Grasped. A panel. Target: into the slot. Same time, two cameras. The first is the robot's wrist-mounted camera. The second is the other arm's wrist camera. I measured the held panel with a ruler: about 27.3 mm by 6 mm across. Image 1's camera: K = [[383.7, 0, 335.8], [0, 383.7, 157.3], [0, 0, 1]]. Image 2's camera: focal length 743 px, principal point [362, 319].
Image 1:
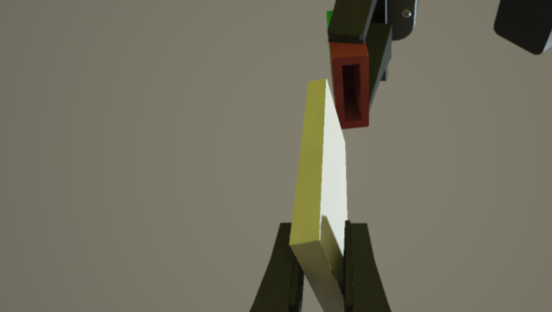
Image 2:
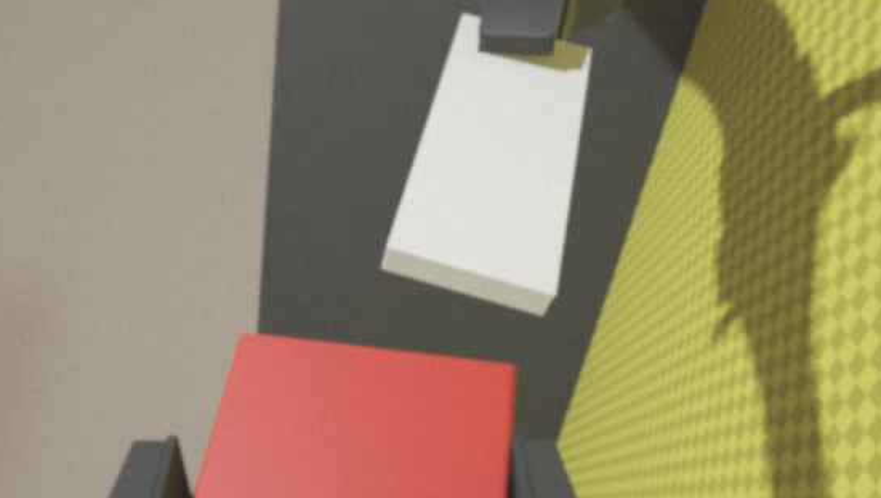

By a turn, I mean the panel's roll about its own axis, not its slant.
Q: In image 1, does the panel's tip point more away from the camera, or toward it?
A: away

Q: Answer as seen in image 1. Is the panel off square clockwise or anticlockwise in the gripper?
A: anticlockwise

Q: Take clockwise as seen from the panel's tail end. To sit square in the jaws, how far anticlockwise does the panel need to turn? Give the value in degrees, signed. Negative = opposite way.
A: -14.3

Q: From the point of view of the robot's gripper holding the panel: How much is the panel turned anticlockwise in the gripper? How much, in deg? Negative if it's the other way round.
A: +14.3
